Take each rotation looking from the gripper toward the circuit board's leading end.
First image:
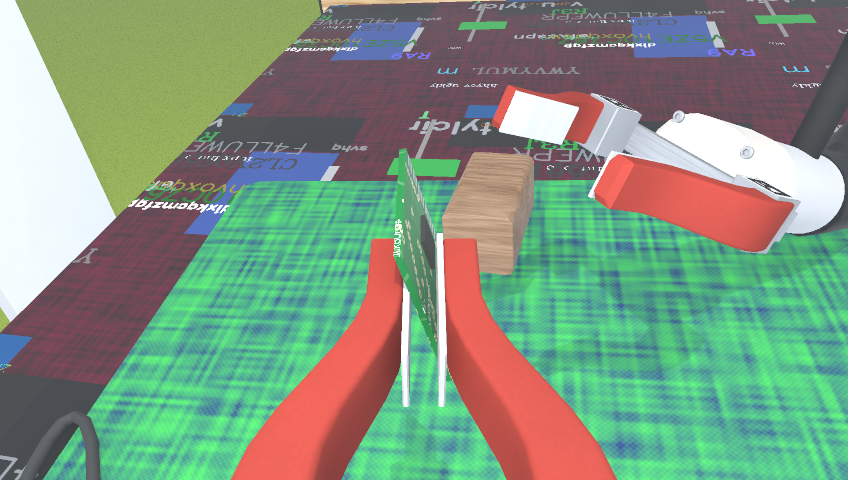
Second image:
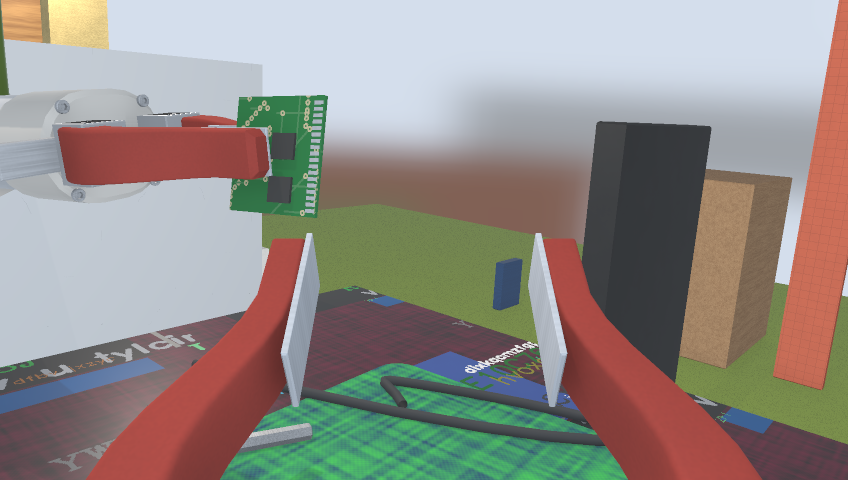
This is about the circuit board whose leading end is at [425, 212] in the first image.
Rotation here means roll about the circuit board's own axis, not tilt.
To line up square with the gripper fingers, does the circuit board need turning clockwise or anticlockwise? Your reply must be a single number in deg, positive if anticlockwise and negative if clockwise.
-16
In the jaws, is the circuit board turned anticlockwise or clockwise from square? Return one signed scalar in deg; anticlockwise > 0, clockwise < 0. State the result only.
+16
